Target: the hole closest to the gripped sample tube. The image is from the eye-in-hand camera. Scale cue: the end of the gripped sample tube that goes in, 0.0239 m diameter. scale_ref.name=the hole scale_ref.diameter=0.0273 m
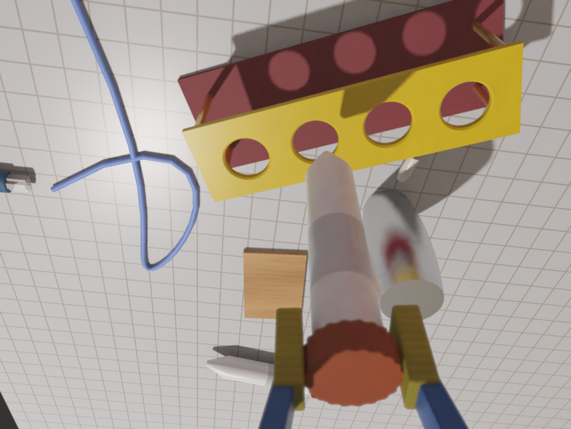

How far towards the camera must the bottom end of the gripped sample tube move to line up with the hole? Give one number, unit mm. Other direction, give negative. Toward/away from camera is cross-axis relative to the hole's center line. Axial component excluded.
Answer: -4.2
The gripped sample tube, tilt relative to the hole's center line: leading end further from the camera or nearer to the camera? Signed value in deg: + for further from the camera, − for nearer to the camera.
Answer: 0
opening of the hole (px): [315, 142]
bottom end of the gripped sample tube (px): [326, 155]
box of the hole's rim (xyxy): [292, 121, 338, 162]
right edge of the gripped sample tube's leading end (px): [332, 155]
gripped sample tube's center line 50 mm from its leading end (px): [333, 211]
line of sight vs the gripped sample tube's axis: 30 degrees
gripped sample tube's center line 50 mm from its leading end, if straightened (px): [332, 212]
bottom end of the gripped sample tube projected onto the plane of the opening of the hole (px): [324, 135]
